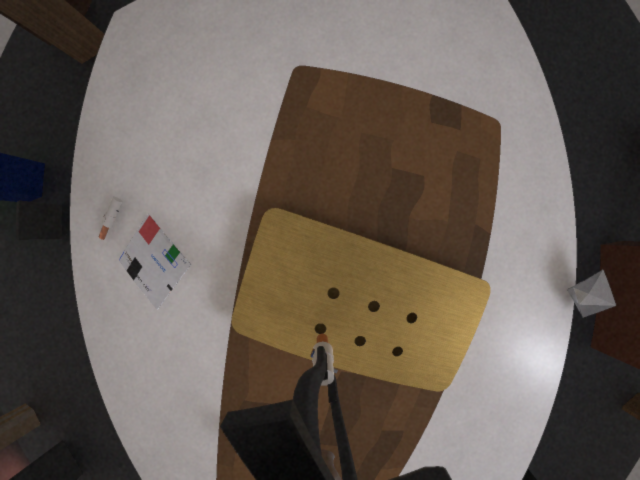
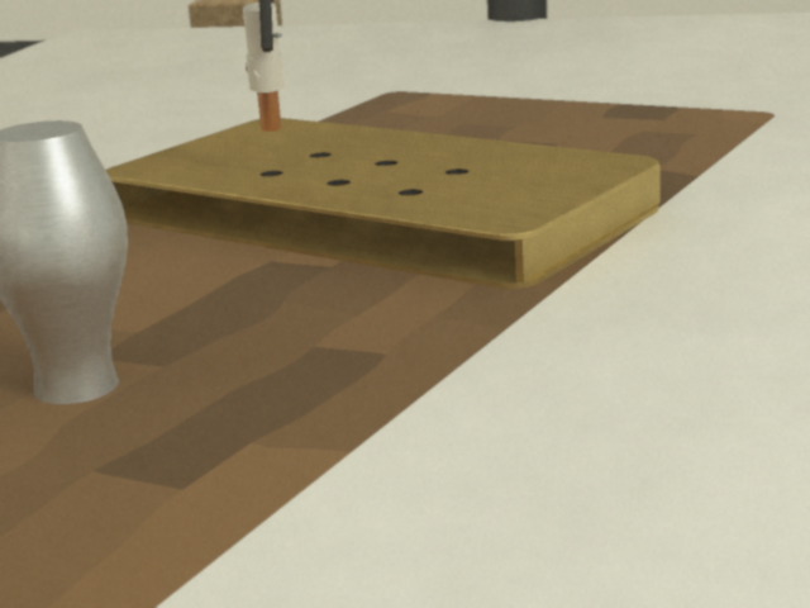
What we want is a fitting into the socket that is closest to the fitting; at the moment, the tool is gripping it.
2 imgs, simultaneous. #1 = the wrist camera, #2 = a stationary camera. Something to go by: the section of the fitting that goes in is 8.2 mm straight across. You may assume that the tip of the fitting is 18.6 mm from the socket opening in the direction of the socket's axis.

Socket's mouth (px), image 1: (320, 328)
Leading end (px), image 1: (322, 338)
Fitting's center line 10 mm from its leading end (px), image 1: (322, 345)
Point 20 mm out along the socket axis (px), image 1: (319, 337)
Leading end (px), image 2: (271, 128)
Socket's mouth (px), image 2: (271, 173)
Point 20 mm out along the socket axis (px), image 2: (266, 124)
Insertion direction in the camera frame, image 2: [0.06, 0.94, 0.35]
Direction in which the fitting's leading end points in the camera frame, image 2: [0.05, 0.88, 0.47]
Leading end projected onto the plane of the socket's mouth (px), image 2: (275, 174)
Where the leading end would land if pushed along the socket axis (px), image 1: (323, 329)
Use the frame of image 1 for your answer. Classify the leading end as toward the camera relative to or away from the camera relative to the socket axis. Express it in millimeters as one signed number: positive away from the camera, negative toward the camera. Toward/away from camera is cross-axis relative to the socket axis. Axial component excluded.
+0.7
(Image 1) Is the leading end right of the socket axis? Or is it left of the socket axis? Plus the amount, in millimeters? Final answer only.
Right, 2.2 mm
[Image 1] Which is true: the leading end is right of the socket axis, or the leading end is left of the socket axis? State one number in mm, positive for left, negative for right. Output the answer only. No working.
-2.2
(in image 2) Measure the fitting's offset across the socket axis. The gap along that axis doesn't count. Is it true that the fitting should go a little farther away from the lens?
Yes
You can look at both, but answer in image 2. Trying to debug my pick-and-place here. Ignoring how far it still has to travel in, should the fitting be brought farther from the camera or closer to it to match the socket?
Farther
